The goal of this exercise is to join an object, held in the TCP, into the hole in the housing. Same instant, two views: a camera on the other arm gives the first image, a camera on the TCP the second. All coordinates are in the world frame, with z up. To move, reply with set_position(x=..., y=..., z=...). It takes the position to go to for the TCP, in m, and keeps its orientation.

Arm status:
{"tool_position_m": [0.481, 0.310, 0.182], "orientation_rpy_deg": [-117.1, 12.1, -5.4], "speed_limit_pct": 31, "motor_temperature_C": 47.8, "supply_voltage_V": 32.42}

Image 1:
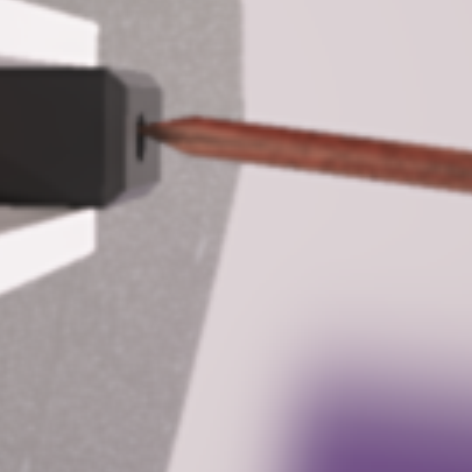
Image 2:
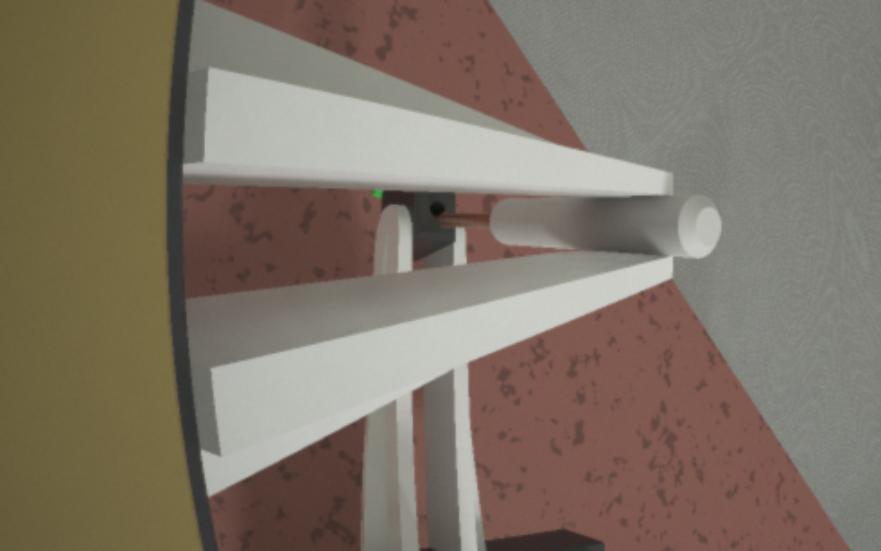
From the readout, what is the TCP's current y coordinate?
0.310 m
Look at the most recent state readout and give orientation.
[-117.1, 12.1, -5.4]
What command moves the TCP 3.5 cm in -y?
set_position(x=0.481, y=0.275, z=0.182)
